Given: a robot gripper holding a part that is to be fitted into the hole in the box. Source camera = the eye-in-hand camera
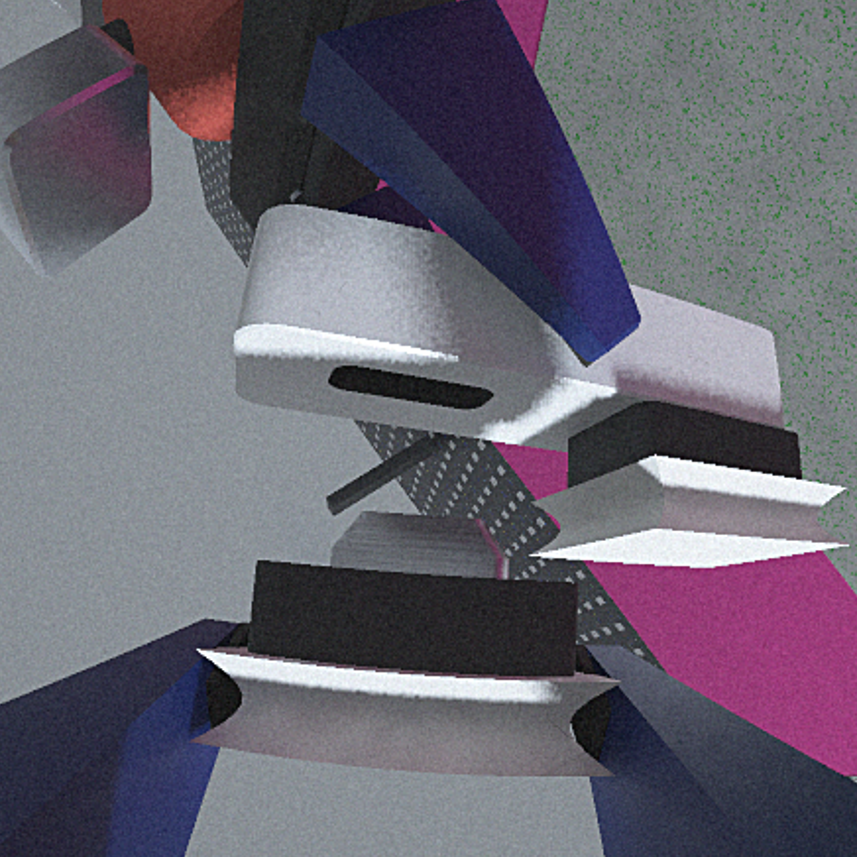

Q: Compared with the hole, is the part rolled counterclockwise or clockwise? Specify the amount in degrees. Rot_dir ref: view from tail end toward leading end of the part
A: Counterclockwise, 17°
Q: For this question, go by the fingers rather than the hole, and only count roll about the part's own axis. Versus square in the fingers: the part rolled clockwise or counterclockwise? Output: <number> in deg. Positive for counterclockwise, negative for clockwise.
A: +2
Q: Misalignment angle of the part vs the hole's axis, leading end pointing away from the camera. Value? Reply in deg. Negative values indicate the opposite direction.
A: +1
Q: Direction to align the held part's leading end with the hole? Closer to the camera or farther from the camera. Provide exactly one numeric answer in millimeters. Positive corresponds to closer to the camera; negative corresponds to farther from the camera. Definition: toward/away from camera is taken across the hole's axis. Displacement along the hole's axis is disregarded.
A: -7.0
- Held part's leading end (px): (422, 518)
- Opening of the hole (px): (411, 388)
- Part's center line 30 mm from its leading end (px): (410, 690)
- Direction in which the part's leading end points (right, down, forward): [0.07, -0.95, 0.29]
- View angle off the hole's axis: 69°
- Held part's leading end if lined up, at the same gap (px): (400, 523)
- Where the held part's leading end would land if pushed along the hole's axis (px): (432, 377)
